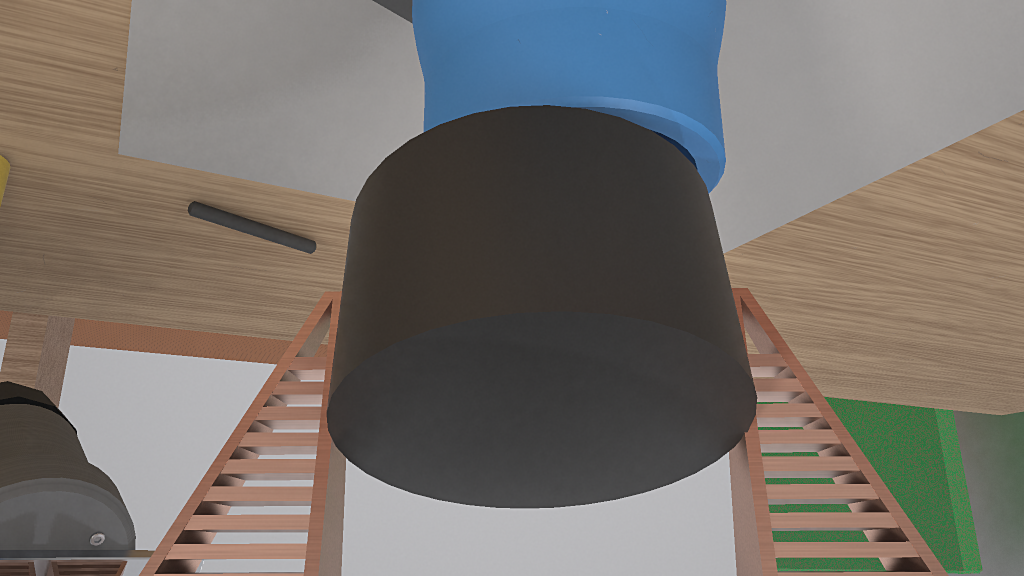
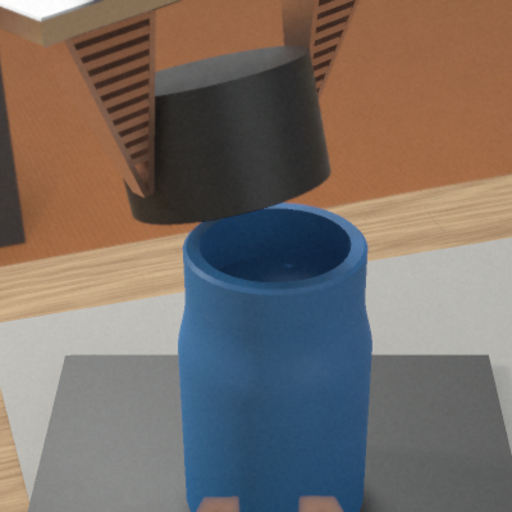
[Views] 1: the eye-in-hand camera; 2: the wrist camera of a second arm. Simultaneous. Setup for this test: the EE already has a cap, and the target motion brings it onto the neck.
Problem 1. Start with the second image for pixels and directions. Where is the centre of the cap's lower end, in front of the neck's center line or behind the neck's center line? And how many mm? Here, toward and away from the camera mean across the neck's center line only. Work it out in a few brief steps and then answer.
The second image: leading end at (231, 192), neck at (275, 243)
The first image: leading end at (531, 242), neck at (572, 184)
Let g be the gap along the axis, d the offset away from the second image's camera, and s the offset to the right in the second image
s ≈ -11.2 mm
In the second image it looks 12.8 mm out along the axis: 0.88 g + 0.48 d + 0.01 s = 12.8
In the first image it looks 8.1 mm out along the axis: 0.9 g - 0.29 d + 0.33 s = 8.1
Solving: g = 13.7 mm, d = 1.8 mm
Answer: Behind, 1.8 mm
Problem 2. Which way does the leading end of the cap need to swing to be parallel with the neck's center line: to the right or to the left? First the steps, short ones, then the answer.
Leading end at (231, 192)
30 mm back along its center line: (205, 72)
If it were straight, that would be at (228, 77)
The difference has a component of 23.4 px to the left
At about 4.1 px/mm, that's 23.4 / 4.1 = 5.7 mm
Its rear end leans asin(5.7 / 30) = 11° that way, so its leading end points to the right
Answer: Left
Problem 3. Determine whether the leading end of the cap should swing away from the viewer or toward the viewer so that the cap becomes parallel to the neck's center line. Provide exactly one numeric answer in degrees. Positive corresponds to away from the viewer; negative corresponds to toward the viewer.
+14
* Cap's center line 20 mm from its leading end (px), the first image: (537, 359)
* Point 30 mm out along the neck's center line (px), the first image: (577, 364)
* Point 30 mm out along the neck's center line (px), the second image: (275, 134)
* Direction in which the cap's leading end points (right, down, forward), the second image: [0.21, 0.88, 0.43]
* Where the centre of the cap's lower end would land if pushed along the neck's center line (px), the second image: (232, 241)
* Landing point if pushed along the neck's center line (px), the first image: (530, 158)
